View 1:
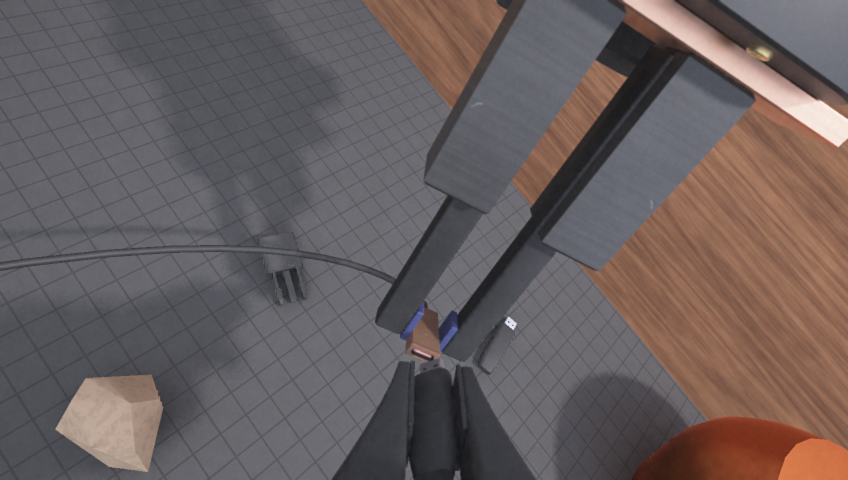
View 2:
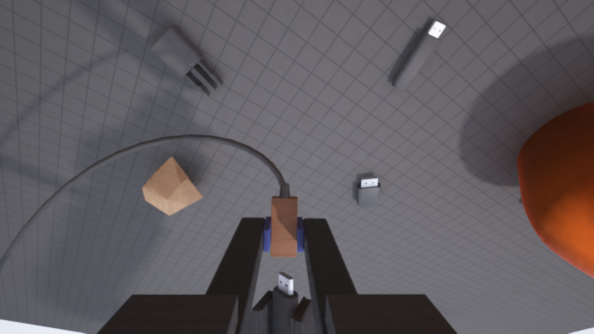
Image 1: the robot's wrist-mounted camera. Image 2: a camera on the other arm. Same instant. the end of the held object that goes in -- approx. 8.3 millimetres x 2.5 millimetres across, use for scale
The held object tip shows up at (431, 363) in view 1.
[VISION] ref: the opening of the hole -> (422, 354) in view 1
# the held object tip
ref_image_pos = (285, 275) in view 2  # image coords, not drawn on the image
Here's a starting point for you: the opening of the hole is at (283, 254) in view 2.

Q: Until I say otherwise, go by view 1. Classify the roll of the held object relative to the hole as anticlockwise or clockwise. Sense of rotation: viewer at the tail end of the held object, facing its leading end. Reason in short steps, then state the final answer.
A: Across its leading end, its midline runs from (419, 366) to (443, 359)
Matched to the hole, that would run from (420, 358) to (442, 367)
So it's rolled about 50° anticlockwise
So: Anticlockwise

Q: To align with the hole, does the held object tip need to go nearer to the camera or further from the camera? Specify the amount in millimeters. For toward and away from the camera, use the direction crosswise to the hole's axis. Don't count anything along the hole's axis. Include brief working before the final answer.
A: View 1: leading end at (431, 363), hole at (422, 354)
View 2: leading end at (285, 275), hole at (283, 254)
Let g be the gap along the axis, d the offset away from view 1's camera, and s the offset to the right in view 1
s ≈ 2.9 mm
In view 1 it looks 2.6 mm out along the axis: 0.64 g + 0.77 d - 0.01 s = 2.6
In view 2 it looks 8.2 mm out along the axis: 0.93 g - 0.33 d + 0.18 s = 8.2
Solving: g = 7.3 mm, d = -2.7 mm
So: Further, 2.7 mm

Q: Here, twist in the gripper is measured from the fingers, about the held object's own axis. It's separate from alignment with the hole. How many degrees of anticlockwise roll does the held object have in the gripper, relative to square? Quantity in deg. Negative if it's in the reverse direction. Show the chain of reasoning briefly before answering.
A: Across its leading end, its midline runs from (419, 366) to (443, 359)
Square in the fingers, that would run from (418, 362) to (443, 364)
So it's rolled about 28° anticlockwise
So: +28

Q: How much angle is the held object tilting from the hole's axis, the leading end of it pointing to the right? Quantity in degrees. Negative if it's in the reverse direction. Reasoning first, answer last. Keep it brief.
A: Leading end at (431, 363)
30 mm back along its center line: (433, 440)
If it were straight, that would be at (433, 440)
The difference has a component of 0.0 px to the right
At about 3.79 px/mm, that's 0.0 / 3.79 = 0.0 mm
Its tail end leans asin(0.0 / 30) = 0° that way
So: 0

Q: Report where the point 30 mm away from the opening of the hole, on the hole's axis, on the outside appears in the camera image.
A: (422, 425)

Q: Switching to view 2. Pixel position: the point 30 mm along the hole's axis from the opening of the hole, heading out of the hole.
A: (281, 320)

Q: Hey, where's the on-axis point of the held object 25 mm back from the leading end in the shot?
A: (284, 331)

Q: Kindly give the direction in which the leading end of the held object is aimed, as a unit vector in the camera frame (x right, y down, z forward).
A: [0.02, -1.00, -0.05]

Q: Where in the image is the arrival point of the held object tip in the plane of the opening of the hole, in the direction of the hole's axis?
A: (286, 258)

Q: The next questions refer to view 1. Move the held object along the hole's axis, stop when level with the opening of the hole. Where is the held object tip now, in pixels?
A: (431, 348)

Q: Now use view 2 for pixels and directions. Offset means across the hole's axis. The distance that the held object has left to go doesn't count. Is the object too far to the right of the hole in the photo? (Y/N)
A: Y

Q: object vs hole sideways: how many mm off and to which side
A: 1.3 mm, right
